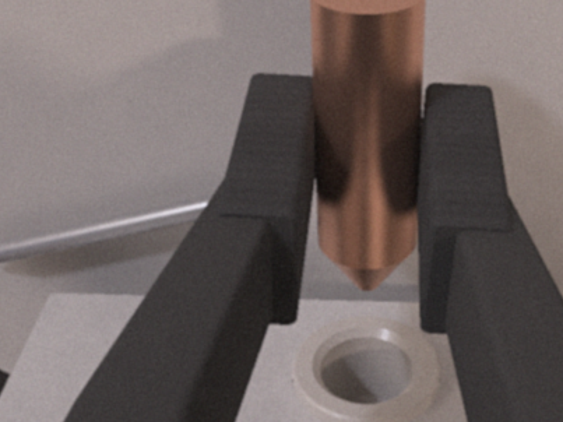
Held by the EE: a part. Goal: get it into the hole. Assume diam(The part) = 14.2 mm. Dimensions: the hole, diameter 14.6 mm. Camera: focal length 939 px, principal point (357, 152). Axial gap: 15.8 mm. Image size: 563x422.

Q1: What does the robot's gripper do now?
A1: It's lined up and straight, so push it straight in.
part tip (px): (367, 284)
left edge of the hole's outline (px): (319, 363)
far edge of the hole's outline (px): (366, 331)
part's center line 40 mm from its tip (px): (367, 34)
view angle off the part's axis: 50.3°
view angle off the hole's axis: 45.9°
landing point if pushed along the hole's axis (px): (366, 363)
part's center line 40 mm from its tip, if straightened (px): (369, 34)
